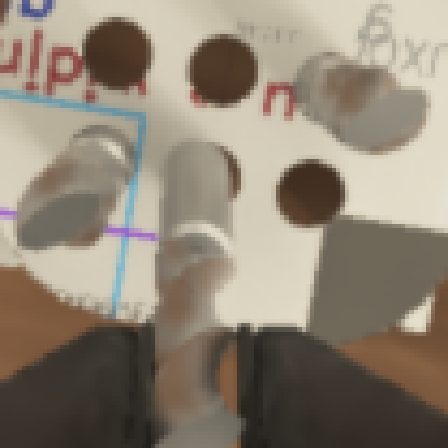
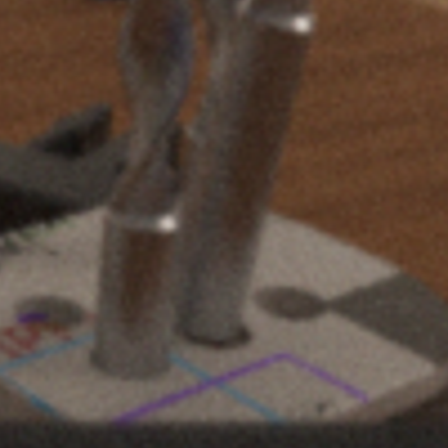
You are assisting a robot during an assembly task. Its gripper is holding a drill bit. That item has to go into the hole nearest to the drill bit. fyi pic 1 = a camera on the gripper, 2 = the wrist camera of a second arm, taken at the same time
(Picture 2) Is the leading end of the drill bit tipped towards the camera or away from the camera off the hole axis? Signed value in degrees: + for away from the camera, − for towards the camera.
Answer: 5
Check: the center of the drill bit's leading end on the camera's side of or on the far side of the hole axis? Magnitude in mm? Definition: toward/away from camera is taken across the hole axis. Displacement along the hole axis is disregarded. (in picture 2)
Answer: camera's side, 1 mm
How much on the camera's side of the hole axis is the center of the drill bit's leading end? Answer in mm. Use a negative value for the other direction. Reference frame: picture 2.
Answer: 1
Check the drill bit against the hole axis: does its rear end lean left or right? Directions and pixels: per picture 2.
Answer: right
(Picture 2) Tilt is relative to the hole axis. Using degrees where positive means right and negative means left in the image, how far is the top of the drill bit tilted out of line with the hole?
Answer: 8°
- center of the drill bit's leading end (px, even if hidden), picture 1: (195, 171)
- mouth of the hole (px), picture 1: (206, 178)
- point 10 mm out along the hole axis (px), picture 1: (206, 187)
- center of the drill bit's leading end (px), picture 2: (201, 325)
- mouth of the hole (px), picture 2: (213, 330)
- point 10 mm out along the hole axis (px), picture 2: (222, 234)
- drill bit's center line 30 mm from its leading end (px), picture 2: (269, 46)
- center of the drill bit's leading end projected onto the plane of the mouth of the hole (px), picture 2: (200, 331)
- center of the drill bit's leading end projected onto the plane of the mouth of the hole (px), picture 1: (195, 170)
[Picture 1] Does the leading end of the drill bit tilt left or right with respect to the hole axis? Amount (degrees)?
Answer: 0°
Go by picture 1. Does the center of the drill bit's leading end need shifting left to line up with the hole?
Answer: no
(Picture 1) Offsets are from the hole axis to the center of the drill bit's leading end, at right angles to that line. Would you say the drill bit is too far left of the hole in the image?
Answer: Yes
